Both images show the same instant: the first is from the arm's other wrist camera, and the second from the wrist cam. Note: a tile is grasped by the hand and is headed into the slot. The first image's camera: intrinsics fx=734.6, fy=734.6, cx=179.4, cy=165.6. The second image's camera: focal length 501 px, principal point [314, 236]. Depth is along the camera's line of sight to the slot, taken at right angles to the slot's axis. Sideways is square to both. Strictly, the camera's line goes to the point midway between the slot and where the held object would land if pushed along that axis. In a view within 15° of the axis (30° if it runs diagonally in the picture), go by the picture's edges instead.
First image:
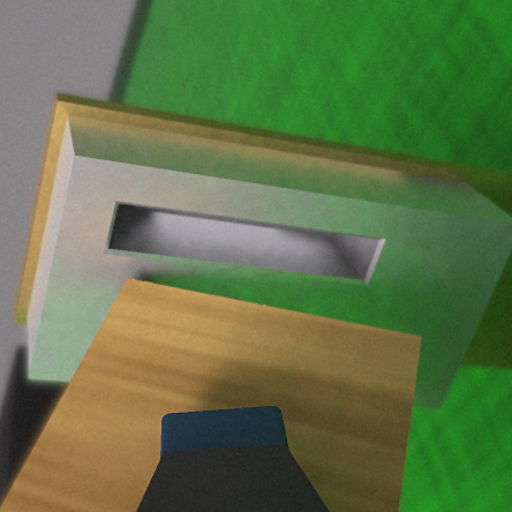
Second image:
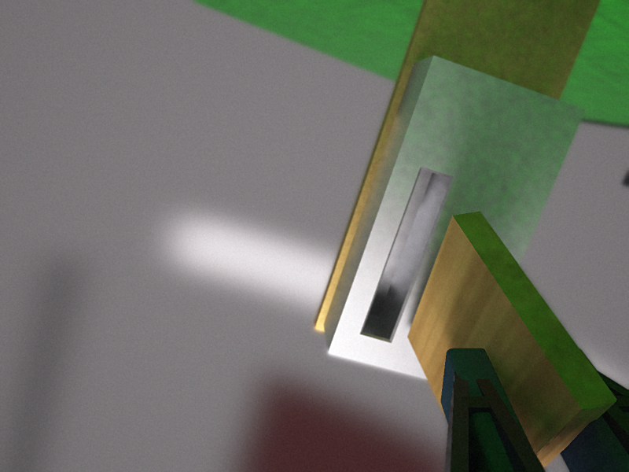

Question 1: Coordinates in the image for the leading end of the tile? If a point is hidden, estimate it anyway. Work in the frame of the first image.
[265, 318]
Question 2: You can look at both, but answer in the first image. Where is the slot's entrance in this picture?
[250, 245]
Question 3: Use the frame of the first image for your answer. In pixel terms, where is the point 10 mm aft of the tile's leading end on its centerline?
[245, 378]
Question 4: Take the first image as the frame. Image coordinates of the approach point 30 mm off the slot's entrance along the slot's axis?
[325, 375]
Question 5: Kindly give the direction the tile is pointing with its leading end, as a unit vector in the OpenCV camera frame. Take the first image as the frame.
[0.34, -0.59, 0.73]
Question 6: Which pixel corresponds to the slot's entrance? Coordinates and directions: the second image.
[405, 258]
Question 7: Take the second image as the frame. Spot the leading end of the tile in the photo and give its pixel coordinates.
[438, 281]
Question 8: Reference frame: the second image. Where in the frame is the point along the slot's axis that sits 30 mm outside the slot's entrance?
[444, 306]
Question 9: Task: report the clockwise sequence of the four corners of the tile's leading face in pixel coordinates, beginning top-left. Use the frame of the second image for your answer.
[451, 214], [479, 210], [428, 331], [406, 336]
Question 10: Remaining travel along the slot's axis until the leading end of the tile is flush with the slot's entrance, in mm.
12 mm
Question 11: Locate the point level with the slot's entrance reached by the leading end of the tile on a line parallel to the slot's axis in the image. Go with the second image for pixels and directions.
[423, 264]
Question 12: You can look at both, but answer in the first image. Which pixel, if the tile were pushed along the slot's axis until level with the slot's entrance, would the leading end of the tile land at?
[241, 272]
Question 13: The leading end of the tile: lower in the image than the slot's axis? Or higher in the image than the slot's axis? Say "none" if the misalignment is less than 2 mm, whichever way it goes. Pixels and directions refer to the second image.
none
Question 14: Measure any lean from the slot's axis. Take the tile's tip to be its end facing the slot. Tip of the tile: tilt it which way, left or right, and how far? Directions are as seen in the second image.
13° to the right
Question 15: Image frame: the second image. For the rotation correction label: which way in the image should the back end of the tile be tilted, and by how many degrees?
Left, 13°
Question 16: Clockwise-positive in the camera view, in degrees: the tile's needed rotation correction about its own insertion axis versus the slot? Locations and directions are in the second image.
19°
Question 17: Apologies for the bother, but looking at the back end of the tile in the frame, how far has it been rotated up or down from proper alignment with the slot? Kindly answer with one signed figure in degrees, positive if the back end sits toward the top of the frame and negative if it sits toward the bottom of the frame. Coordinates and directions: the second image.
-32°
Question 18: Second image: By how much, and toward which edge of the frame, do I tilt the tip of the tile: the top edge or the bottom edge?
32° toward the bottom edge
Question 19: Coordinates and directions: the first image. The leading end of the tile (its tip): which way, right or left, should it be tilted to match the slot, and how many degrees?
Left, 35°
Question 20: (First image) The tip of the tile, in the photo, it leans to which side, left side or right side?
right
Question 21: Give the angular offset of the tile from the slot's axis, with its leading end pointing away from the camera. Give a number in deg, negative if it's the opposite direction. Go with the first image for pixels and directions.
0
